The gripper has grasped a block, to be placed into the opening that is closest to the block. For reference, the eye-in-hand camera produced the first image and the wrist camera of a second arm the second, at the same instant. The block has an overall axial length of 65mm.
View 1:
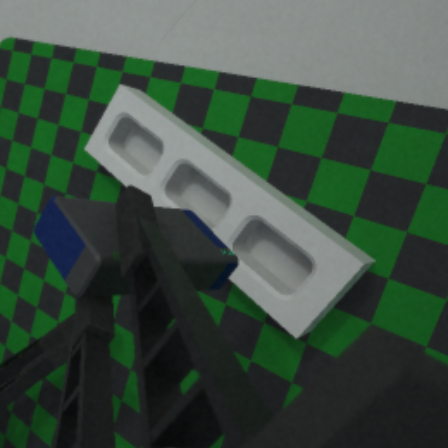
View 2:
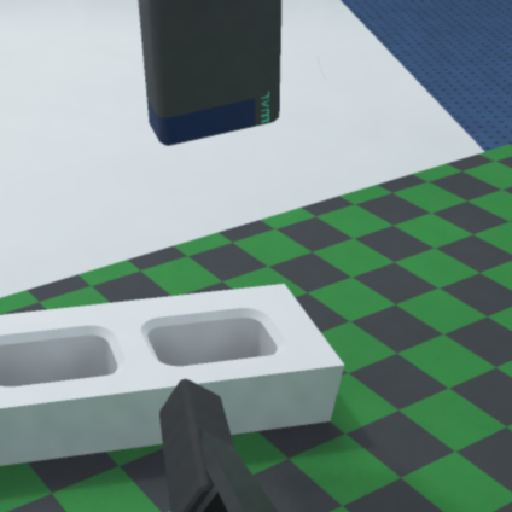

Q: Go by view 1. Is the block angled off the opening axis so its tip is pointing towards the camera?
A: Yes
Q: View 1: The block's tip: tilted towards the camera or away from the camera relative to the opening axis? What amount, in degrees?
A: Towards, 8°
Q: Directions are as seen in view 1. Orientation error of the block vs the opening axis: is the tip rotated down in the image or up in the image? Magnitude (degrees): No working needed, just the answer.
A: Down, 5°
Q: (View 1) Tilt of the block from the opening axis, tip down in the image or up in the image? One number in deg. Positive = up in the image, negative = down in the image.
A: -5
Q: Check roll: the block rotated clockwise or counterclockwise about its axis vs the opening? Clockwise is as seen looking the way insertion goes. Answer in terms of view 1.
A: Clockwise
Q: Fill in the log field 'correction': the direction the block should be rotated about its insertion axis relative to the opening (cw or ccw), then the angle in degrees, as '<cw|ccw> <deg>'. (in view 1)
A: ccw 2
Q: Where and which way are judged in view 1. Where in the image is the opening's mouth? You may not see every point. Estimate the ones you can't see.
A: (268, 256)
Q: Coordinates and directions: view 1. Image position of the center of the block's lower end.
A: (203, 248)
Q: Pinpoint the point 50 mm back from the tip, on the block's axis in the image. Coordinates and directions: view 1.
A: (102, 246)
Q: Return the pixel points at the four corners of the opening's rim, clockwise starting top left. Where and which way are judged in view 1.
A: (251, 214), (316, 265), (286, 300), (226, 249)
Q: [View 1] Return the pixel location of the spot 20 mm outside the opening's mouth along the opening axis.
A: (250, 259)
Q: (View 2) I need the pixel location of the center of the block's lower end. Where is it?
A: (213, 122)
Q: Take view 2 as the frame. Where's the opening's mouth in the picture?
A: (212, 335)
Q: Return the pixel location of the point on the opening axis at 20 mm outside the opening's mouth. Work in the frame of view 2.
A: (220, 273)
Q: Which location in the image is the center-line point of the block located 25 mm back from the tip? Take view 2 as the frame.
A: (209, 15)
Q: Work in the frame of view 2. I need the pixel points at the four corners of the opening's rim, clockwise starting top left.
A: (143, 322), (258, 309), (284, 349), (163, 364)
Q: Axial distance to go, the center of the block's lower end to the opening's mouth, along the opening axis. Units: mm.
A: 59 mm
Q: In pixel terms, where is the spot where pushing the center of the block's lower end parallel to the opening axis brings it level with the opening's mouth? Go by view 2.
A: (191, 328)
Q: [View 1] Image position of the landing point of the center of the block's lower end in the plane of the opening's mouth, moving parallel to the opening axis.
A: (266, 241)
